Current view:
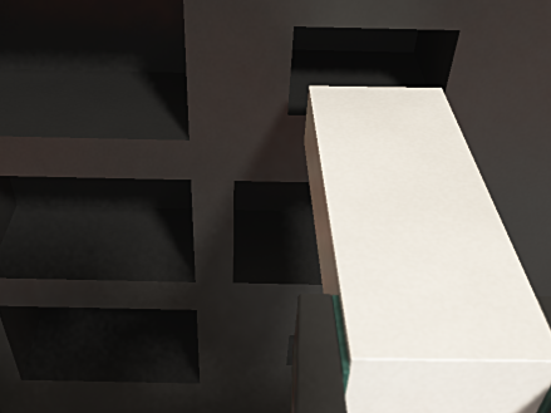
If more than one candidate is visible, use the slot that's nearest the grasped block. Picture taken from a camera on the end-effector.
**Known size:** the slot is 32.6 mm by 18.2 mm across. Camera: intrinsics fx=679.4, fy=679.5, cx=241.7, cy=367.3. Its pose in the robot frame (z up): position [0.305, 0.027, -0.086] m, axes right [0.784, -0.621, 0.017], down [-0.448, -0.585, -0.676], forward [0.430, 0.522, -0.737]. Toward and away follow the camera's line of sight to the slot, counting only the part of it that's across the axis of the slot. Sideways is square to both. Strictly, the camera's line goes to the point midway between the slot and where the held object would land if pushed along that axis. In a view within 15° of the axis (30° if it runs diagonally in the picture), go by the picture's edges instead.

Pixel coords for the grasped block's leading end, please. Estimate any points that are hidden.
(370, 115)
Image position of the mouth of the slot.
(369, 74)
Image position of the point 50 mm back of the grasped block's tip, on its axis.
(413, 272)
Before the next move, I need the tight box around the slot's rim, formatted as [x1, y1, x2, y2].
[287, 26, 460, 118]
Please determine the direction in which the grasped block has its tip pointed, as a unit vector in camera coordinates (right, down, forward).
[0.00, -0.73, 0.68]
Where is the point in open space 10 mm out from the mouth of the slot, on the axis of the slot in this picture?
(375, 97)
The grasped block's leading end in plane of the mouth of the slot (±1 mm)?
no
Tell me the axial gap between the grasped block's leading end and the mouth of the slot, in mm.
8 mm
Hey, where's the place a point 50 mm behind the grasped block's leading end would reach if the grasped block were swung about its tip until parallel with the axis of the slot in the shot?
(408, 274)
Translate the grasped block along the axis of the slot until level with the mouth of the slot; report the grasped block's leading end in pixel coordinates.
(366, 96)
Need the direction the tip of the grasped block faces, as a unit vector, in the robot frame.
[0.62, 0.78, -0.01]
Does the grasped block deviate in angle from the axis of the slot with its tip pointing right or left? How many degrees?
left, 1°
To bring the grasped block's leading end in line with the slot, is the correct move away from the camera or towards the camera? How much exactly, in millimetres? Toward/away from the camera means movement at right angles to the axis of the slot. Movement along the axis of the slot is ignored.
towards, 4 mm
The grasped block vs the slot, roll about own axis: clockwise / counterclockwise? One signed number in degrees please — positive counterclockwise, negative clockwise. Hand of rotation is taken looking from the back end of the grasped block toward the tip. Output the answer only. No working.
0
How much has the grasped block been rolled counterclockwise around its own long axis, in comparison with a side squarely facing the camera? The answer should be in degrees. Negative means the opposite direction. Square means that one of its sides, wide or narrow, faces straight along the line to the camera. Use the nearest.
-23
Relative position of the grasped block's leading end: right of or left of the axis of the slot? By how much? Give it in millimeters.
left, 2 mm
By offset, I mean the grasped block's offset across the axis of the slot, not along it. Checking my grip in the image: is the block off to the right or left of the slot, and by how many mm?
Left, 2 mm
